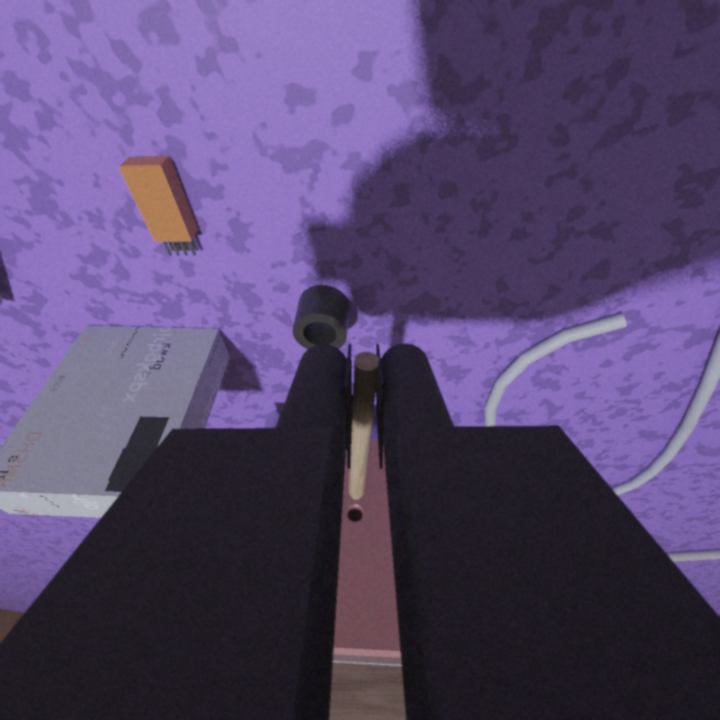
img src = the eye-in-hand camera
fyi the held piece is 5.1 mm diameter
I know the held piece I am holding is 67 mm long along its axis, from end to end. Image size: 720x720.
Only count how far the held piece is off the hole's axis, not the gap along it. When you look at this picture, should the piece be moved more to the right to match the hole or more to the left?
left

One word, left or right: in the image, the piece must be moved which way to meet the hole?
left

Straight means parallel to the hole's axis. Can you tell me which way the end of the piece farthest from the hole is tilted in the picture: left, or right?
Right

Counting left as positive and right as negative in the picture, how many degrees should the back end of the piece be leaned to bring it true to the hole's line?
4°

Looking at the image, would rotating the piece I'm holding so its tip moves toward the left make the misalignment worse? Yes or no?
Yes
